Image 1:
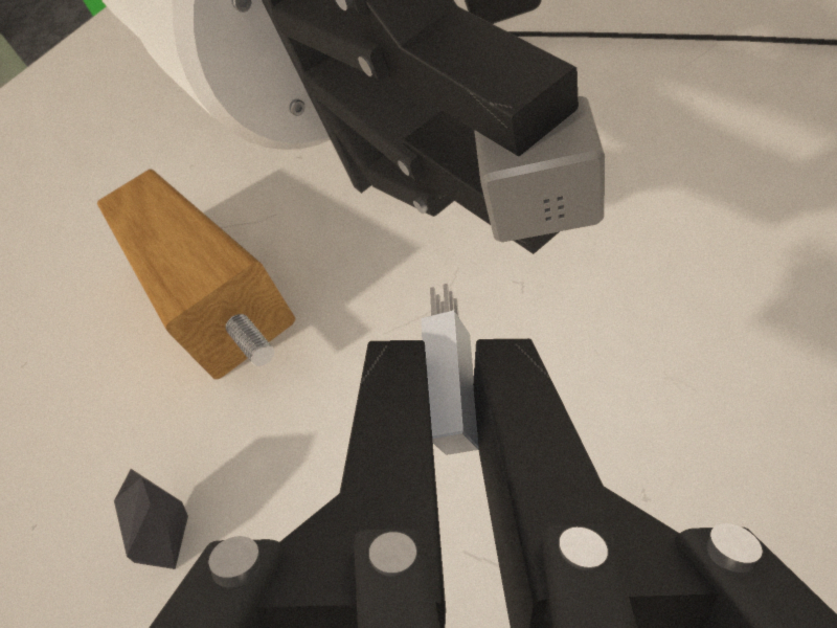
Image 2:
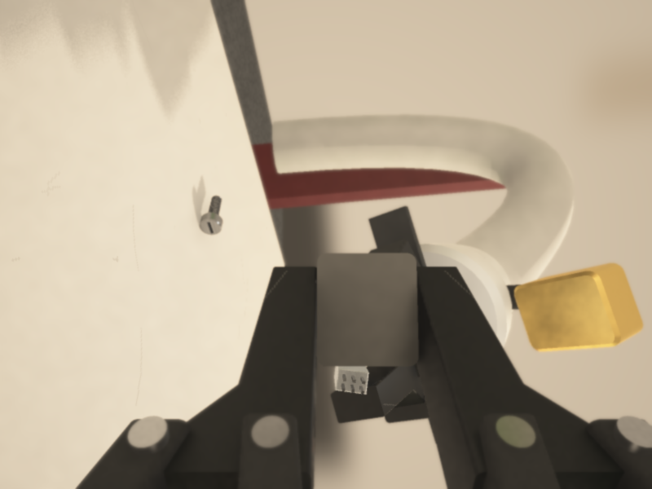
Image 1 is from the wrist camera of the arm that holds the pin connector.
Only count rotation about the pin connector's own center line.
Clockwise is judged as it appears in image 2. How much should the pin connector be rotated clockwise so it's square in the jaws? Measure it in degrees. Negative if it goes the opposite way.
-24
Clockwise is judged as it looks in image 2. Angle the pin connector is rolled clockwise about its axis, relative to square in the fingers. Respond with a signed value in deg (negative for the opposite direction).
24
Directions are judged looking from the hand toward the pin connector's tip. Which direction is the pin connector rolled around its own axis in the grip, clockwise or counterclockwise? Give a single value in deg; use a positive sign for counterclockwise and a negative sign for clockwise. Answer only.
24
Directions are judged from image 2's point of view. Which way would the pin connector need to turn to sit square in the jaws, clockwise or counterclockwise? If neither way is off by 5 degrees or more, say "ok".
Counterclockwise
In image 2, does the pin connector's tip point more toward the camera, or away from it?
Toward
